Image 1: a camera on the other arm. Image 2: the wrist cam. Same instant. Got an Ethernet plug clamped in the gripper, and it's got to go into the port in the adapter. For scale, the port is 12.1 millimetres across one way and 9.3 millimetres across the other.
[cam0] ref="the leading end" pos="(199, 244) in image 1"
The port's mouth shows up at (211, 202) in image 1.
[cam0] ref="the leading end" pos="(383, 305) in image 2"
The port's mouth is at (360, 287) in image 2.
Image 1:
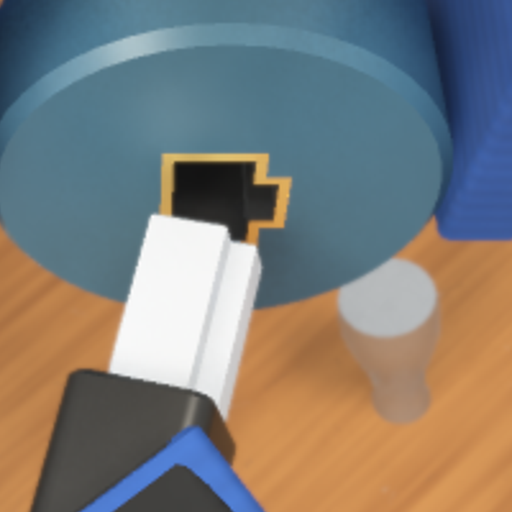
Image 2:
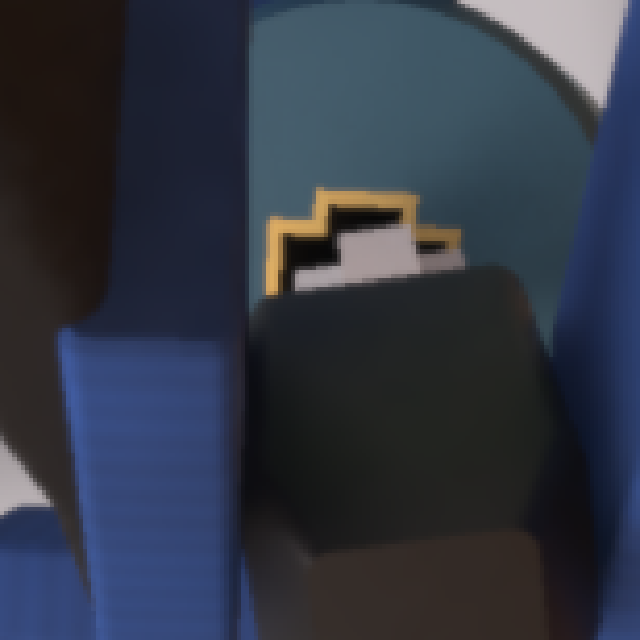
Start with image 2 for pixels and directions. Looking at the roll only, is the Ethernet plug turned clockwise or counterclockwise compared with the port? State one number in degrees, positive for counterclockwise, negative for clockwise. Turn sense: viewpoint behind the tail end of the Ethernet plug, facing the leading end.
9
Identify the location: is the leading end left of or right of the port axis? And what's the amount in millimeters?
2 mm right
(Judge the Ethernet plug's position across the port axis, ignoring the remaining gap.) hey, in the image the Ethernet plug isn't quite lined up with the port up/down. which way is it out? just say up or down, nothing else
down
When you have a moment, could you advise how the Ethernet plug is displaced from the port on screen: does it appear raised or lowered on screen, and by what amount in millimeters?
Lowered, 1 mm
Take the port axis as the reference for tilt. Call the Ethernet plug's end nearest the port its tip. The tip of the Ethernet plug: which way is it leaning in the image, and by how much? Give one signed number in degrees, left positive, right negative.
14°
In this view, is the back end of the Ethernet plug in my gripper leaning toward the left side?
No
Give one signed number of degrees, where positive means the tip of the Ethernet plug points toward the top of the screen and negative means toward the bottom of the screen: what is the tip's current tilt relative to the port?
15
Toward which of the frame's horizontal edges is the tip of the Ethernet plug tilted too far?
Toward the top edge
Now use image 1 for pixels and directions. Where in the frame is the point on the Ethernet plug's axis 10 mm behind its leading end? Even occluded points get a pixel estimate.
(171, 350)
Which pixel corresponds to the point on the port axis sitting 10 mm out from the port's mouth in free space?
(216, 298)
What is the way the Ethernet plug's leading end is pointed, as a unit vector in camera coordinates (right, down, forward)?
[0.25, -0.90, 0.35]
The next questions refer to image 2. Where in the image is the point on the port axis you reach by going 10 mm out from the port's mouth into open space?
(328, 287)
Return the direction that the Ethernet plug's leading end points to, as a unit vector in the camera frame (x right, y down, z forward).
[0.01, -0.43, 0.90]
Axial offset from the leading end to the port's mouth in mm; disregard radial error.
3 mm
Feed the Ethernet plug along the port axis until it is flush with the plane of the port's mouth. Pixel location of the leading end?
(391, 305)
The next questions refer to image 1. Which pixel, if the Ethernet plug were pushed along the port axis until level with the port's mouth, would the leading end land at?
(198, 218)
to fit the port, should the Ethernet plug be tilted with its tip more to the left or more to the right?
left
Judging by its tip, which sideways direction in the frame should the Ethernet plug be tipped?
Left
